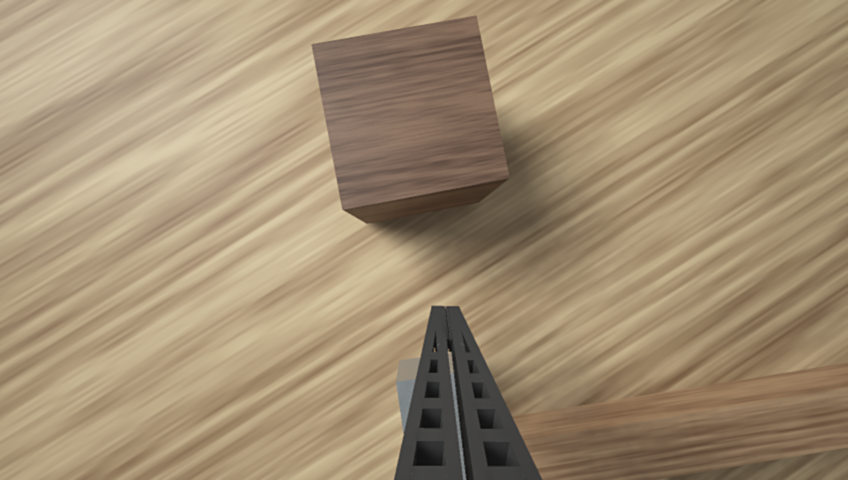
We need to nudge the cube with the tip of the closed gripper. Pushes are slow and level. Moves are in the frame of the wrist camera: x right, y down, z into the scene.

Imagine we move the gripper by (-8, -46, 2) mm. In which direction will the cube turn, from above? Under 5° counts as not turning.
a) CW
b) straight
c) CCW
b
